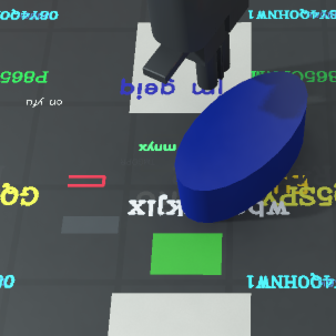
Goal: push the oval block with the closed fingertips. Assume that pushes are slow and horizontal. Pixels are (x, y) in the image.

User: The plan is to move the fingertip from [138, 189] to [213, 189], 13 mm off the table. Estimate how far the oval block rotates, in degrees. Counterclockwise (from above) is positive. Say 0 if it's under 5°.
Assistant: 18
